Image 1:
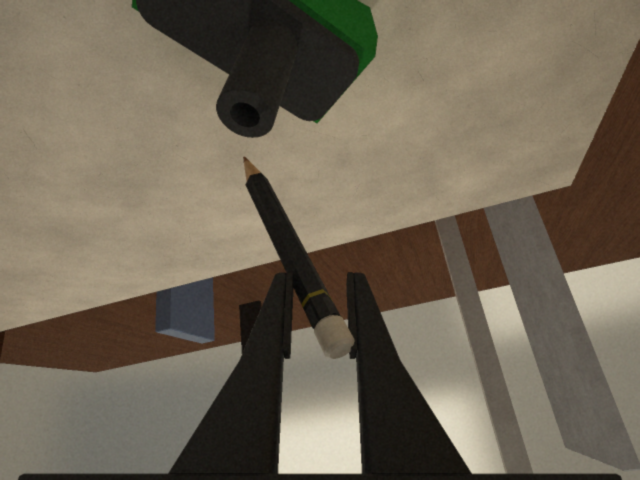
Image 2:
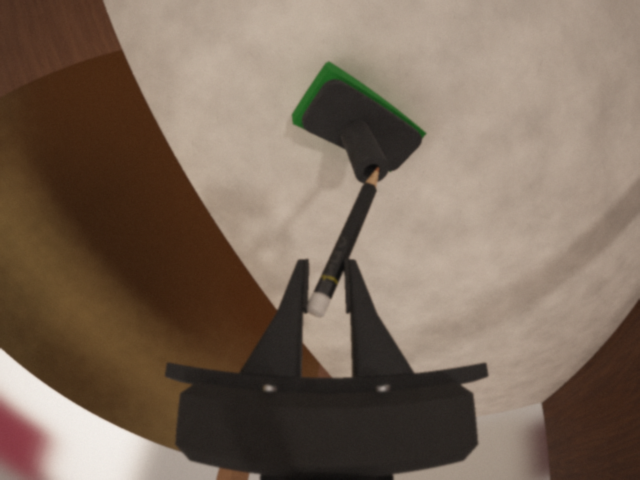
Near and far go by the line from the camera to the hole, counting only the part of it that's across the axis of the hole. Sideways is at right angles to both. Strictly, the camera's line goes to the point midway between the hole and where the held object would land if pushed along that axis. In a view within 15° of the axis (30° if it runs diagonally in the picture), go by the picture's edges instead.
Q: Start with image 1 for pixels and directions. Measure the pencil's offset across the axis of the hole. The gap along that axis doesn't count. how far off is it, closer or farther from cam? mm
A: farther, 9 mm

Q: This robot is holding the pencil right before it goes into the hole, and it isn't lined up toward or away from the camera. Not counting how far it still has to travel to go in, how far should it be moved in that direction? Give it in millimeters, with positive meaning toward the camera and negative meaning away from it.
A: +9 mm

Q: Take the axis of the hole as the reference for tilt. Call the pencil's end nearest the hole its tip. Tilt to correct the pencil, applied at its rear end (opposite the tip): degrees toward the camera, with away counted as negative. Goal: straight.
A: -21°

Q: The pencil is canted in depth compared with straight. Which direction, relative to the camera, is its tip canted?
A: Away from the camera

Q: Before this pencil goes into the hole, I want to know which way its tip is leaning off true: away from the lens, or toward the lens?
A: Away from the lens

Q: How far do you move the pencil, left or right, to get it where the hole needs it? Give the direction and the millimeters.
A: 5 mm left

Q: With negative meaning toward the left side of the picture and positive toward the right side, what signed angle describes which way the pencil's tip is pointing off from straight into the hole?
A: -25°
